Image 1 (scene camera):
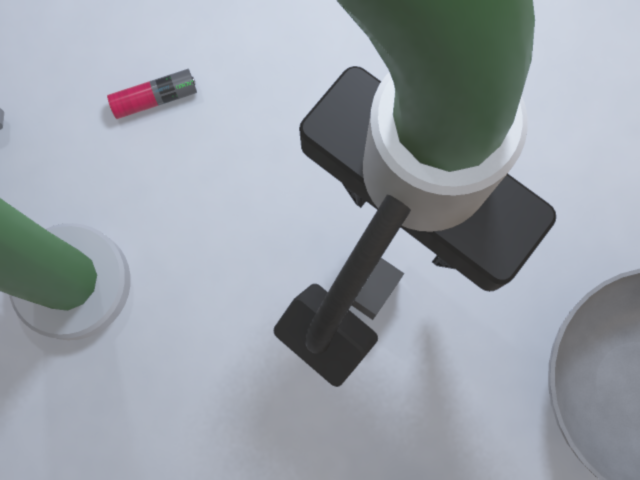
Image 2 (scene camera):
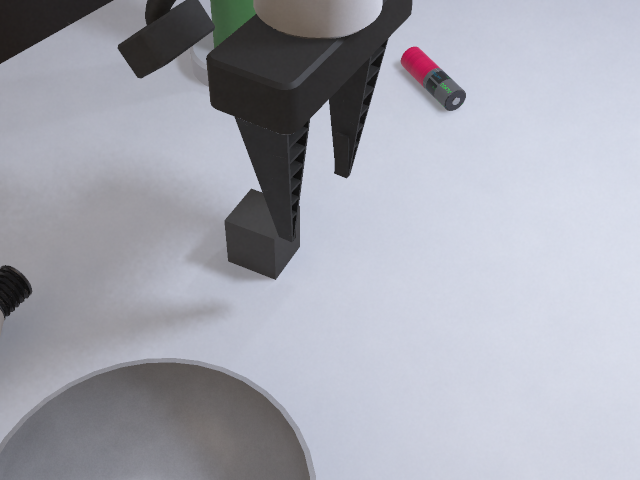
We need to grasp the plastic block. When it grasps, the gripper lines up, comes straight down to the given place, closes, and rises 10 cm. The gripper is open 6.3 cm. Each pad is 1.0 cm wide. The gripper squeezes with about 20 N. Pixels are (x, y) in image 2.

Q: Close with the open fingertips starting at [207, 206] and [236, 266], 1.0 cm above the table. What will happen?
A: A finger catches its edge, and pushes it aside.
